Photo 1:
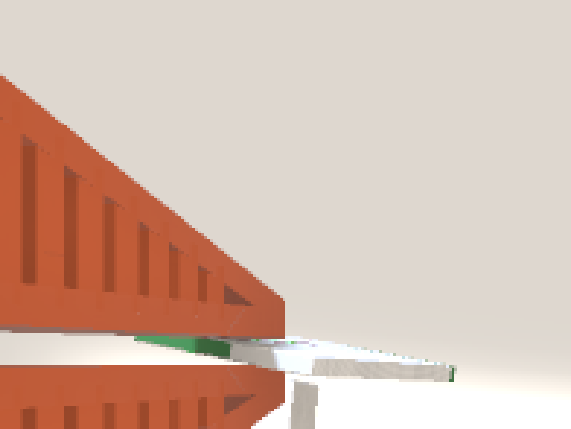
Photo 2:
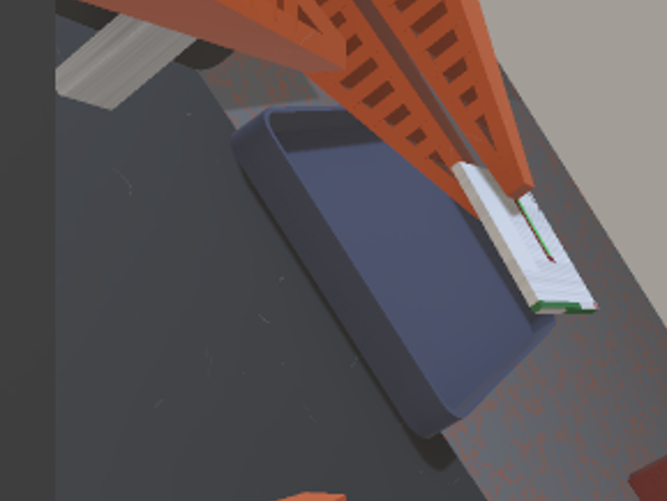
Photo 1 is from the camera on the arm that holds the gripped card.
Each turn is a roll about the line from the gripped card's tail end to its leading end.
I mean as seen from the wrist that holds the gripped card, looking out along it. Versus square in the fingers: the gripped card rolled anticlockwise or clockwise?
clockwise
